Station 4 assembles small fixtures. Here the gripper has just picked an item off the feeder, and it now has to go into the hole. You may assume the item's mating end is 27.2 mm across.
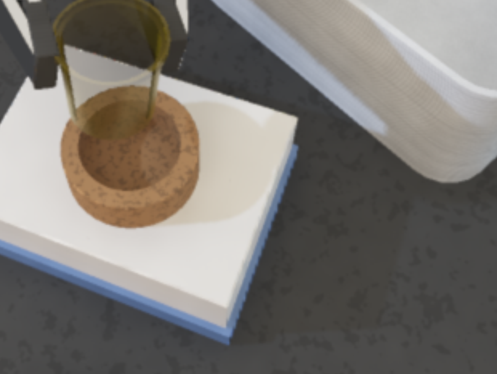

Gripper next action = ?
Swing the item's top 5.2° left and 2.9° closer to the camera, pivoting on its leading end. Shift the item 3.4 mm right and 3.3 mm closer to the camera. Then guide it straight in.
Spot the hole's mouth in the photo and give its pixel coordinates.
x=129, y=143
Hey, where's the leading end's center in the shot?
x=111, y=103
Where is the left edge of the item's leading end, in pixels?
x=68, y=108
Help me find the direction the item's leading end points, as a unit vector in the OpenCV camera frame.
[-0.01, 0.57, 0.82]
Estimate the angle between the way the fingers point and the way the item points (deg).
87.0°
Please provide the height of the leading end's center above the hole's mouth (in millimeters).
21.7 mm
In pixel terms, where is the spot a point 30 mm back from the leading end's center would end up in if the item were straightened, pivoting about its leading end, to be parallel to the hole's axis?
x=101, y=46
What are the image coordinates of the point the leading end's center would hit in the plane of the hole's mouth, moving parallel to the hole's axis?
x=117, y=137
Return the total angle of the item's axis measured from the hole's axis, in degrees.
5.9°
